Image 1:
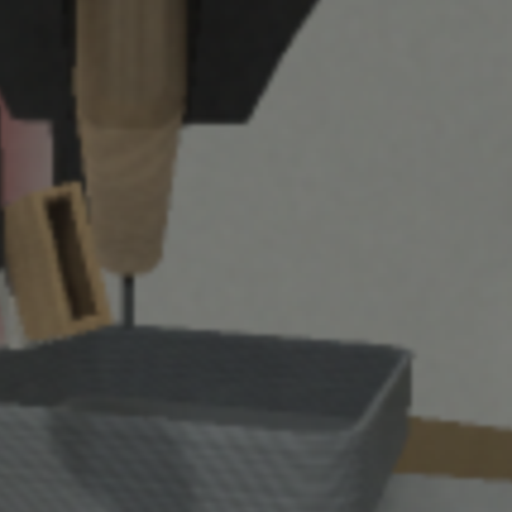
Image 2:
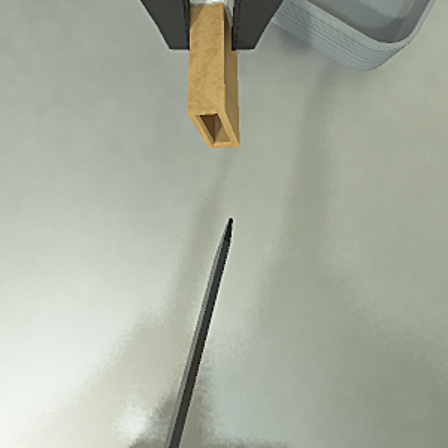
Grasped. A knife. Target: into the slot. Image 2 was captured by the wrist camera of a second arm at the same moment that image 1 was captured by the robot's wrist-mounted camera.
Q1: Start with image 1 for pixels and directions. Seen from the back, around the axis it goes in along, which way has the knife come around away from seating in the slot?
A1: Clockwise
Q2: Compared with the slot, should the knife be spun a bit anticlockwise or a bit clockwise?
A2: anticlockwise
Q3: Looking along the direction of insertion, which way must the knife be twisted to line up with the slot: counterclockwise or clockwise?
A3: counterclockwise
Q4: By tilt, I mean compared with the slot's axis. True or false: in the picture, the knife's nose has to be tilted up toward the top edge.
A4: True
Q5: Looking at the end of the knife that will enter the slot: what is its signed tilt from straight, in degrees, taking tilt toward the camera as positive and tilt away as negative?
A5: -14°
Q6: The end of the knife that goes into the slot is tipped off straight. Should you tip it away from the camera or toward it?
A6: toward
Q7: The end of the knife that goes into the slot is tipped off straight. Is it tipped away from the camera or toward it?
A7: away
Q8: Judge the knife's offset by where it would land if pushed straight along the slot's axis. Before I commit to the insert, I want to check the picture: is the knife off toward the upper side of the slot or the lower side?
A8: It's off toward the lower side in the picture.
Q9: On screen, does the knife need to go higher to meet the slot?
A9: Yes
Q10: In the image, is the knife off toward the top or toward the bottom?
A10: Bottom
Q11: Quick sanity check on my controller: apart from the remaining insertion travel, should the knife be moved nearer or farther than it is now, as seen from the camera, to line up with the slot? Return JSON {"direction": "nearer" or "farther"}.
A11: {"direction": "nearer"}
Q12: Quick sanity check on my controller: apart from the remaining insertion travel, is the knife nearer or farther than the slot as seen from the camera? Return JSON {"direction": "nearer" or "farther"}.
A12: {"direction": "farther"}
